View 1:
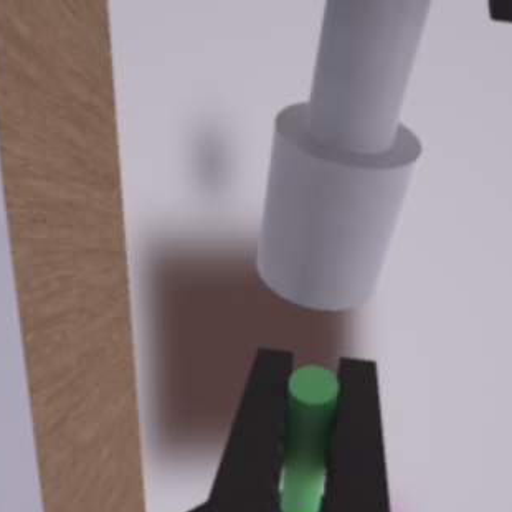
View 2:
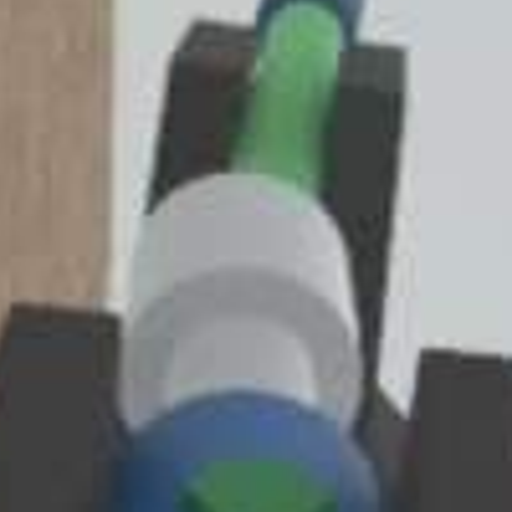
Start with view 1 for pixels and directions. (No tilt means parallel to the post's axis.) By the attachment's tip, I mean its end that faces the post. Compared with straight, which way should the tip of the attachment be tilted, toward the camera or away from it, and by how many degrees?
Away from the camera, 4.8°
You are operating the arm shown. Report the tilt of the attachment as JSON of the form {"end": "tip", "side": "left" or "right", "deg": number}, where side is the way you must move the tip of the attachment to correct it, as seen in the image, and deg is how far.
{"end": "tip", "side": "right", "deg": 5.6}
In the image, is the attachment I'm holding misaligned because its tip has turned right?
No
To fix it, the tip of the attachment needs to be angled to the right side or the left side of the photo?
It needs to be angled to the right side.
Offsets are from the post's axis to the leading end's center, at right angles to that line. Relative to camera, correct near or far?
Near
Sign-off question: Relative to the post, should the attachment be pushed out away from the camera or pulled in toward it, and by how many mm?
In toward the camera, 2.5 mm
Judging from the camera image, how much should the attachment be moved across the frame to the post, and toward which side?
1.1 mm toward the right
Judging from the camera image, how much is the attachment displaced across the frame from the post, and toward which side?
1.1 mm toward the left
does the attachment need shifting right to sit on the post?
yes
